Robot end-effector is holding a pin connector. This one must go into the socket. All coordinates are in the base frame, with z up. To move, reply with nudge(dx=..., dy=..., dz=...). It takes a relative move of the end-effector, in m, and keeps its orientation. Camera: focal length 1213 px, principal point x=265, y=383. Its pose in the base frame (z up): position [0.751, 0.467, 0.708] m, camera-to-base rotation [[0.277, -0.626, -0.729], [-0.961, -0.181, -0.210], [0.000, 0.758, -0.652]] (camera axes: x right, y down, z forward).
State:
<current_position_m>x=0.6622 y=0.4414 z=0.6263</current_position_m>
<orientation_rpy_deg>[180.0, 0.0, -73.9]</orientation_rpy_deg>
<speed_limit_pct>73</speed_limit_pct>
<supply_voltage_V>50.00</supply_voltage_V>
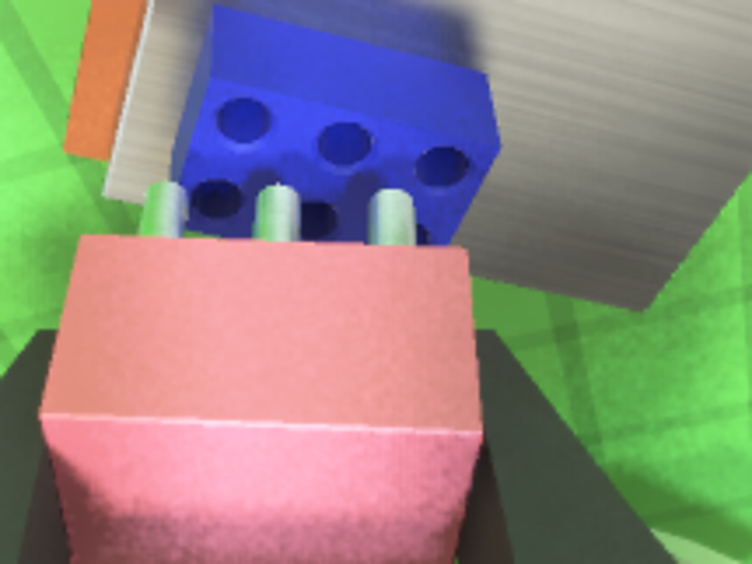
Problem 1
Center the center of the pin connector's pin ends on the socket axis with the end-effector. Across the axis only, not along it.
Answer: nudge(dx=0.0000, dy=-0.0062, dz=0.0000)
